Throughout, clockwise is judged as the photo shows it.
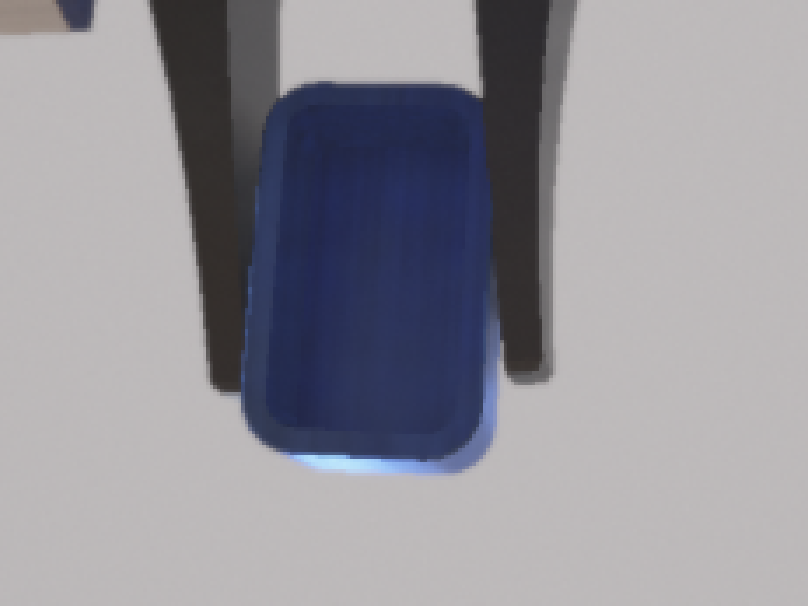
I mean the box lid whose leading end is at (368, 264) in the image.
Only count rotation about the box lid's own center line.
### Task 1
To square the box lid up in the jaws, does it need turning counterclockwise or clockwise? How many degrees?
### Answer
counterclockwise, 6.3 degrees

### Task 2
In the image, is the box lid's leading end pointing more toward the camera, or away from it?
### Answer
toward

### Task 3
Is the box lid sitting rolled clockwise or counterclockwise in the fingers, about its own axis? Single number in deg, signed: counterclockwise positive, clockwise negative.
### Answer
-6.3
